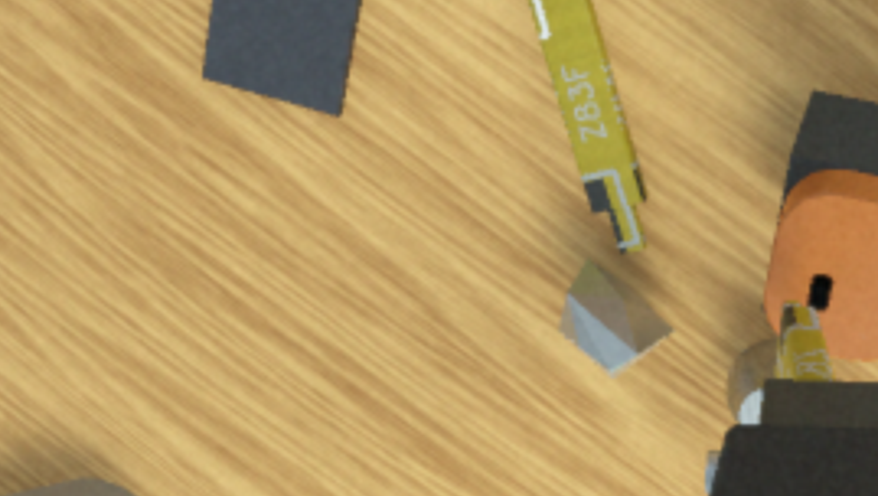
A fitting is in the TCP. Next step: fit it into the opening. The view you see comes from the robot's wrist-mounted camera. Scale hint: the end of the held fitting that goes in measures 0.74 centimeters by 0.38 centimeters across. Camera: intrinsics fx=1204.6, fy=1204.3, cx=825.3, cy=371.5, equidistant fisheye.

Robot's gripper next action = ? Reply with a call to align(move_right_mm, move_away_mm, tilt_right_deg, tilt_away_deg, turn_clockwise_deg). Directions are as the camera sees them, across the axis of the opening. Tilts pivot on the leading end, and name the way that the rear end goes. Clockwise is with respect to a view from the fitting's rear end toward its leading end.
align(4.6, -4.0, -10, 3, 4)

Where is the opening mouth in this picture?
x=820, y=292

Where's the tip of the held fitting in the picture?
x=790, y=317

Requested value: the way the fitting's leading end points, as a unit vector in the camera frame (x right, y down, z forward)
[-0.11, -0.42, 0.90]

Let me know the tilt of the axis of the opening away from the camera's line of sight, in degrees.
23

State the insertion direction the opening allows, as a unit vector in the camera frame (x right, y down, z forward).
[0.06, -0.44, 0.90]

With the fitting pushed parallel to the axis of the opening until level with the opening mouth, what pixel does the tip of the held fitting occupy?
x=793, y=306

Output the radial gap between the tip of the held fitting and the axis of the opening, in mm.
6.1
